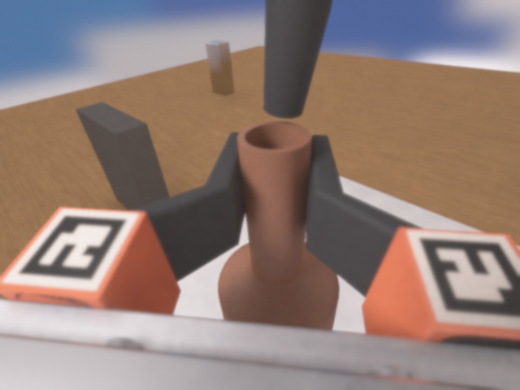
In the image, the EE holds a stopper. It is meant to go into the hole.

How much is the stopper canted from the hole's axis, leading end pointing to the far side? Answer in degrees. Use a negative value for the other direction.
4

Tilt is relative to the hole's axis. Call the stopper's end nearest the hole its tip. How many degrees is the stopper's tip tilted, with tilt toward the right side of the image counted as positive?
-8°

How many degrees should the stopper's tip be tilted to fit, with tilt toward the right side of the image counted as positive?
8°

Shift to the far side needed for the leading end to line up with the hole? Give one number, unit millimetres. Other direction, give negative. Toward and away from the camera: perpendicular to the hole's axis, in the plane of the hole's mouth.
-10.5
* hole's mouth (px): [274, 135]
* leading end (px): [283, 109]
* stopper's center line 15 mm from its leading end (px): [292, 47]
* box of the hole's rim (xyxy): [244, 123, 304, 149]
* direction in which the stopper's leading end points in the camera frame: [-0.08, 0.76, 0.65]
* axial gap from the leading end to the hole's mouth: 2.4 mm
